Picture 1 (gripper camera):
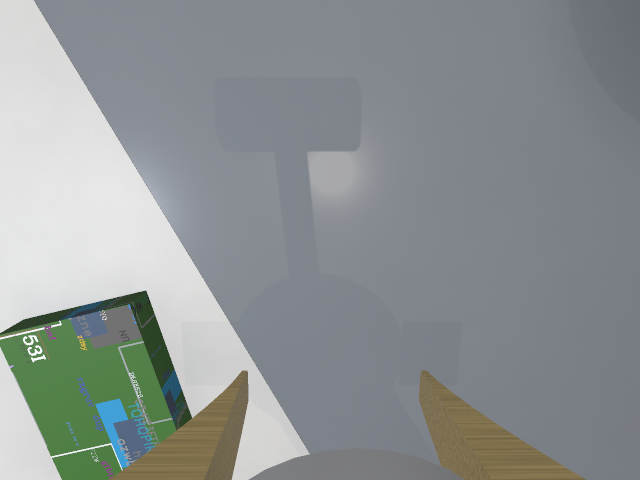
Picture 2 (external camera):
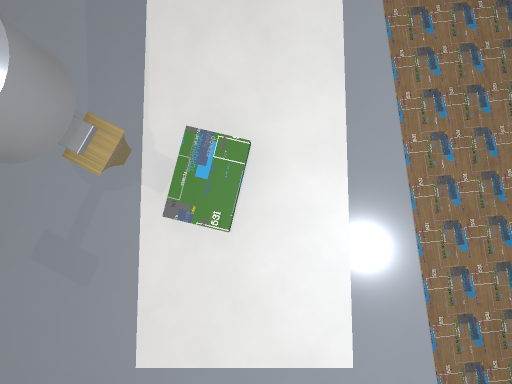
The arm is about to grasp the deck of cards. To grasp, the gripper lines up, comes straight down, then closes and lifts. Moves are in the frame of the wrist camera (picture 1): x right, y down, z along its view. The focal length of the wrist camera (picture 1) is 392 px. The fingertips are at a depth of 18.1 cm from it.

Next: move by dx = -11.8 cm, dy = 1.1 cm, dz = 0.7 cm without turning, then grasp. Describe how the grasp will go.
The fingers miss it, and close on air.

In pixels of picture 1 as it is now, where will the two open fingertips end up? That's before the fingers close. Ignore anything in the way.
(2, 401) and (170, 401)

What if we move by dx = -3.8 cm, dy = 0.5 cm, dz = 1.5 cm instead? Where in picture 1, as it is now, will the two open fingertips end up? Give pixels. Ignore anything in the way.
(178, 382) and (337, 382)

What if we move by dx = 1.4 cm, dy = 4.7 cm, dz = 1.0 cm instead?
(280, 473) and (443, 472)

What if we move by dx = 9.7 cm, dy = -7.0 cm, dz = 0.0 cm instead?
(460, 232) and (629, 233)

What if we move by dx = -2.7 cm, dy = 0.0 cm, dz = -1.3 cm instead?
(180, 395) and (365, 395)
